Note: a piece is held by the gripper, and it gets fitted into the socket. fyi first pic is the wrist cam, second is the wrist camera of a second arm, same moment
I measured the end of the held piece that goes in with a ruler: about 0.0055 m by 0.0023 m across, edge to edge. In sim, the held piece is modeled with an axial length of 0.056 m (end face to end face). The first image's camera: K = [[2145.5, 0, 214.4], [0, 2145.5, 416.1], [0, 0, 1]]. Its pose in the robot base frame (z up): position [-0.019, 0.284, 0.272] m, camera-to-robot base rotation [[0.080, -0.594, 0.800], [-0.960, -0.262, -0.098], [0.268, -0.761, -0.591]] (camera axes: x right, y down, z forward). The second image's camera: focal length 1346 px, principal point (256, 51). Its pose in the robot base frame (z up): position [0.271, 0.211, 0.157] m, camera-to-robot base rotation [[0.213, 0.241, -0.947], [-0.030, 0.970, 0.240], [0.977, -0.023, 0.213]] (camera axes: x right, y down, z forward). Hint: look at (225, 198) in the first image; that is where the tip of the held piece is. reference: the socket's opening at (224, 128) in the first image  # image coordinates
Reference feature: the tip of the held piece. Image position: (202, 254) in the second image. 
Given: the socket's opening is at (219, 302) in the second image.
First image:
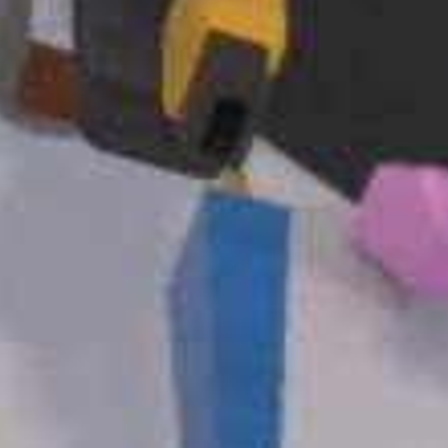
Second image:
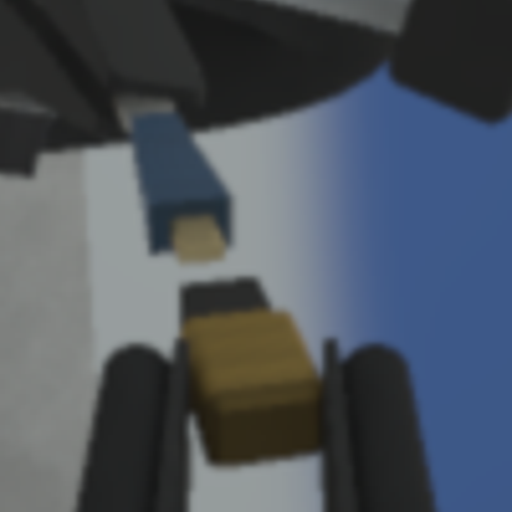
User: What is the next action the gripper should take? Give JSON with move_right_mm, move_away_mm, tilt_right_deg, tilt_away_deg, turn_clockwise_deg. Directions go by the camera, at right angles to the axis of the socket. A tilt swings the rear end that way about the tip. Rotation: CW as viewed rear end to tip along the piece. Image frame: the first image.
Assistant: {"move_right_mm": -0.1, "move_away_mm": 0.1, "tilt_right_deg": 0, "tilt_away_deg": 0, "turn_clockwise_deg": 0}
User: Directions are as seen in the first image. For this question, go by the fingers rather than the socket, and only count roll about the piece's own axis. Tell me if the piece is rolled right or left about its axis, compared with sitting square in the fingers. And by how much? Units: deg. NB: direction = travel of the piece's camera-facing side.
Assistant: Right, 17°
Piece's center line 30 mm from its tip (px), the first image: (231, 434)
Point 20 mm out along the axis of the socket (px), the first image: (225, 263)
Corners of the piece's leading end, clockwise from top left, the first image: (223, 166), (250, 173), (228, 229), (201, 221)
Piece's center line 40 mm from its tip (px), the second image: (151, 122)
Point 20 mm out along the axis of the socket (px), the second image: (187, 220)
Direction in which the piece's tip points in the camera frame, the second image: [0.22, 0.33, -0.92]
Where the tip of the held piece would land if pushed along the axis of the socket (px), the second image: (220, 301)
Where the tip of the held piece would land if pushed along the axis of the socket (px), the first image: (225, 127)
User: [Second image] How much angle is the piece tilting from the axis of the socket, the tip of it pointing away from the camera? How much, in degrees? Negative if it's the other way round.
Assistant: 0
